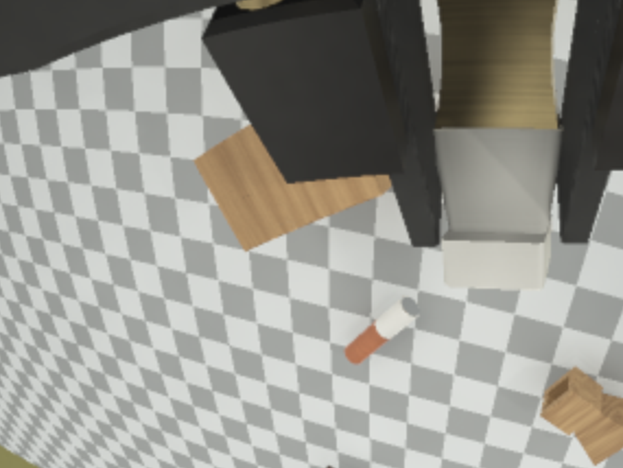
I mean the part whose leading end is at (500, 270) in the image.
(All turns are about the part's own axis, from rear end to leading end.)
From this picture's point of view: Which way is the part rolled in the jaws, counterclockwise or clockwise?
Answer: Clockwise
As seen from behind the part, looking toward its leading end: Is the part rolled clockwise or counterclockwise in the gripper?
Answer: Clockwise
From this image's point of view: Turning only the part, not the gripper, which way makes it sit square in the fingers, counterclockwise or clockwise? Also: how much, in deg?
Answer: 10° counterclockwise
